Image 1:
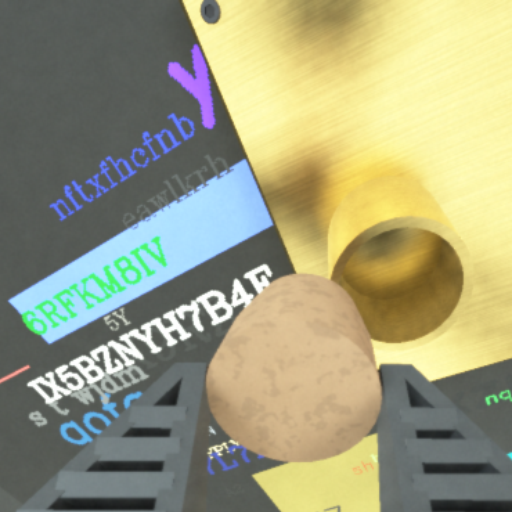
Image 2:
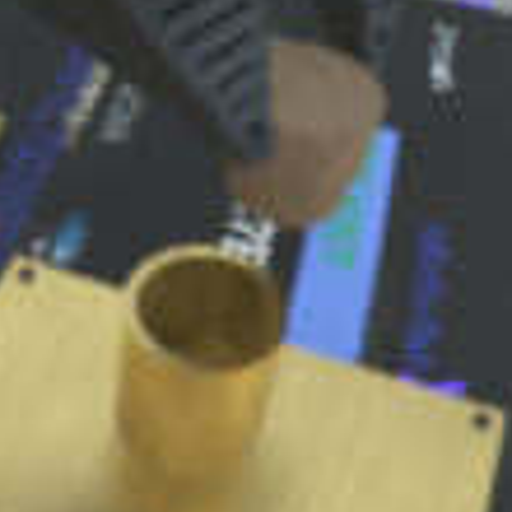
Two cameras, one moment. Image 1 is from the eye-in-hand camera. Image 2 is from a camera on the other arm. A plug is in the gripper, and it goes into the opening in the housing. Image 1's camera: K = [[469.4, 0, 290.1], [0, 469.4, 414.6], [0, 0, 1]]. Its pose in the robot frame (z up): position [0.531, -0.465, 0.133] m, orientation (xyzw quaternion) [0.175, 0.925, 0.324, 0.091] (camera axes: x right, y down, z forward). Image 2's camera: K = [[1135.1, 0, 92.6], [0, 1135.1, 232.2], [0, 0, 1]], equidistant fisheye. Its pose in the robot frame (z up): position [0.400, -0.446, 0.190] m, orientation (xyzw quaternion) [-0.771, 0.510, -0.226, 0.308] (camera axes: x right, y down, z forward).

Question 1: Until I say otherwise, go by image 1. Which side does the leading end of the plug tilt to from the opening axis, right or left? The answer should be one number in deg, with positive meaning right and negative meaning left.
3

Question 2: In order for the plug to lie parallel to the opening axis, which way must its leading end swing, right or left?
left

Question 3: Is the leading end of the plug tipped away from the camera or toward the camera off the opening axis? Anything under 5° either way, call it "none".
none
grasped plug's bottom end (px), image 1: (304, 326)
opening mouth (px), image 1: (400, 290)
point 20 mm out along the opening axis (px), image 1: (414, 338)
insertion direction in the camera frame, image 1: [0.05, -0.63, 0.77]
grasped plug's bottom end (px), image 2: (284, 189)
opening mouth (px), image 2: (206, 307)
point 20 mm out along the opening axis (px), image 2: (219, 226)
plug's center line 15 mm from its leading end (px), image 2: (300, 122)
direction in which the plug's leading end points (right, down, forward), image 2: [-0.07, 0.73, 0.68]
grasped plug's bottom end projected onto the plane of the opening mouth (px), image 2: (272, 250)
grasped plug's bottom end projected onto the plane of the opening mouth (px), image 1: (306, 291)
